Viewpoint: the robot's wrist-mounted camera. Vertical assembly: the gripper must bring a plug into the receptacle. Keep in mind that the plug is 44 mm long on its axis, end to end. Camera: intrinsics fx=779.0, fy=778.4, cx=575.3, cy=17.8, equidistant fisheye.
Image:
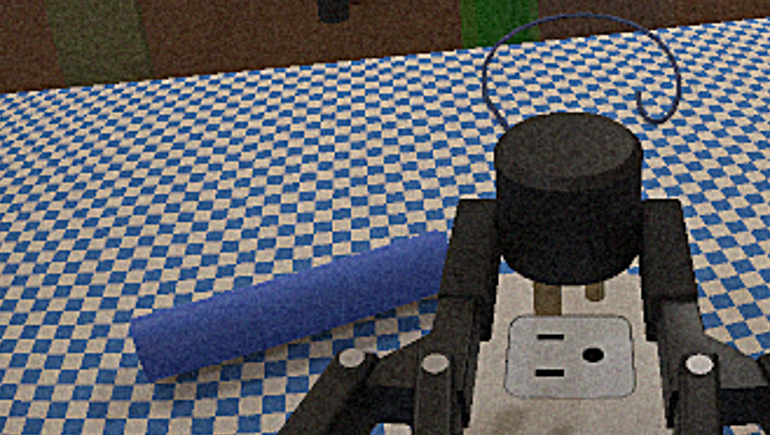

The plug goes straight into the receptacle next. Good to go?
Yes. It's lined up and straight, so slide it straight in.
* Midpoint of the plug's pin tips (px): (570, 296)
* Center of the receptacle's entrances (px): (570, 354)
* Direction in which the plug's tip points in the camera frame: [0.01, 0.92, 0.39]
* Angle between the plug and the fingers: 90°
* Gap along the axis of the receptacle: 21 mm
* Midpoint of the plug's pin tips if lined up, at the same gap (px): (569, 296)
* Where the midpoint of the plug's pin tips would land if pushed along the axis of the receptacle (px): (570, 354)
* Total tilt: 0°
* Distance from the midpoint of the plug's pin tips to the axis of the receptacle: 0 mm
